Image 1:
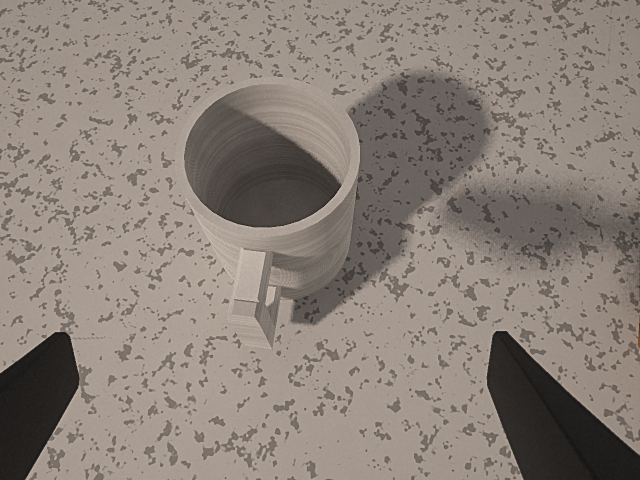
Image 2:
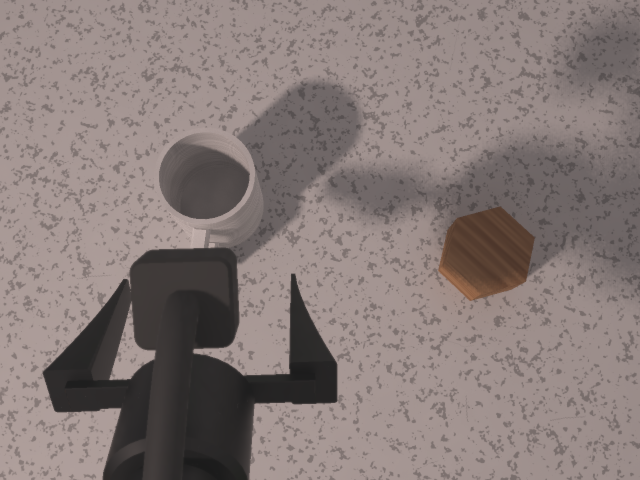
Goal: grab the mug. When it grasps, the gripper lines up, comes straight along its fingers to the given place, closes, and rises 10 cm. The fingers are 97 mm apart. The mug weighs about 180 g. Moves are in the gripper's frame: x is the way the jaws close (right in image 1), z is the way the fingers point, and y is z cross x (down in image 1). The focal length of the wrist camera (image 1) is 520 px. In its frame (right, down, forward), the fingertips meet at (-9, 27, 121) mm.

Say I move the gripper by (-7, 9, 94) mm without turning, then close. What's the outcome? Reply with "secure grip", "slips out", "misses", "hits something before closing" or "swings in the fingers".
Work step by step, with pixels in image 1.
Open fingertips: (162, 238) and (400, 238)
Their height above the table: 55 mm
Way in: clear.
The fingers overlap it by 30 mm from their tips.
Width at the pads: 55 mm
Once gripped, the pads press on it head-on.
Weight: about 180 g
Center of mass: (275, 218)
The pads can hold that.
Answer: secure grip

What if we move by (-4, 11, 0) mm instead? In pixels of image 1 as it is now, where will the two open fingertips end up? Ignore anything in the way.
(67, 396) and (467, 395)

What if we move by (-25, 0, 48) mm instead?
(64, 268) and (367, 267)
